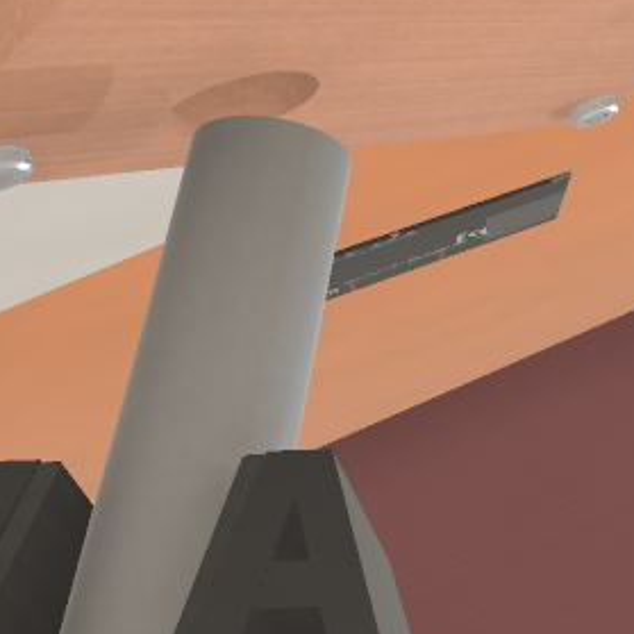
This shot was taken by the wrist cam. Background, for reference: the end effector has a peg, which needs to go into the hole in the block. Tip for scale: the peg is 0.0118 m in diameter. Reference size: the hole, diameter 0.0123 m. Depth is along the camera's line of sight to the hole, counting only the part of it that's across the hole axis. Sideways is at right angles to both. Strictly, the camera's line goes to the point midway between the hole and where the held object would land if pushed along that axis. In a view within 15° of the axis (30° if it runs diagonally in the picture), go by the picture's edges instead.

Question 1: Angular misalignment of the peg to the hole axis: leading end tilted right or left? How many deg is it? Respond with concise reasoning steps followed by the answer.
Leading end at (273, 152)
30 mm back along its center line: (185, 535)
If it were straight, that would be at (400, 508)
The difference has a component of 207.1 px left
At about 15.58 px/mm, that's 207.1 / 15.58 = 13.3 mm
Its tail end leans asin(13.3 / 30) = 26° that way, so its leading end points right
Answer: 26° right

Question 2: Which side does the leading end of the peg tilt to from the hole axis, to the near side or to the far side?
far side

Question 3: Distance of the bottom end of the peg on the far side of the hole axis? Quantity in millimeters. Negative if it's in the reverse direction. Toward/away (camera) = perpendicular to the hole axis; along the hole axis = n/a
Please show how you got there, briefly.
Leading end at (273, 152), hole at (242, 104)
Gap along the axis ≈ 5.7 mm
Pushed straight in, it lands at (250, 89)
Its miss has a component of 12.4 px to the near side
Scale that way ≈ 4.17 px/mm
Offset = 12.4 / 4.17 = 3.0 mm
Answer: -3.0

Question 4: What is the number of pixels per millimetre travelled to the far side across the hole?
4.1

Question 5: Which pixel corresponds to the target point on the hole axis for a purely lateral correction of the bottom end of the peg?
(264, 166)

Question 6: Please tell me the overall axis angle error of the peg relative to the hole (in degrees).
29
